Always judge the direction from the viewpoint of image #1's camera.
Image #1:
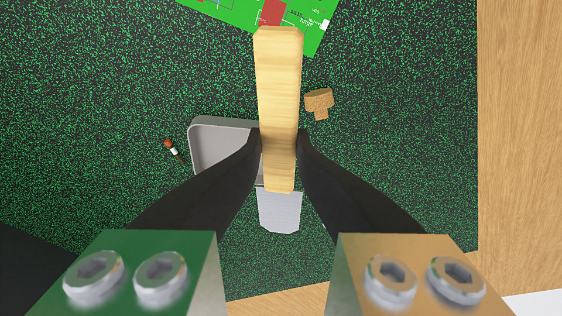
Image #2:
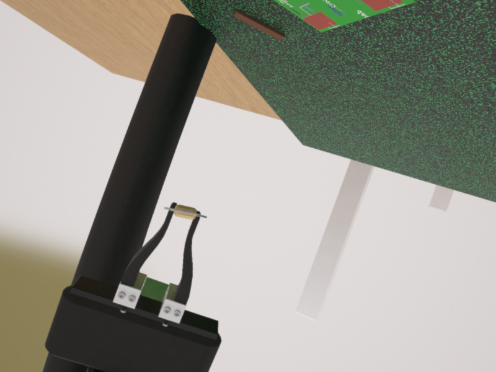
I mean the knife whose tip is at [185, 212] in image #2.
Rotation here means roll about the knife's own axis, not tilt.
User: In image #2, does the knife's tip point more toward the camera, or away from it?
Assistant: toward

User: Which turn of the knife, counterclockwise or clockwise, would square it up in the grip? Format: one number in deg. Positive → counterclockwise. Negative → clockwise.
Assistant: 8
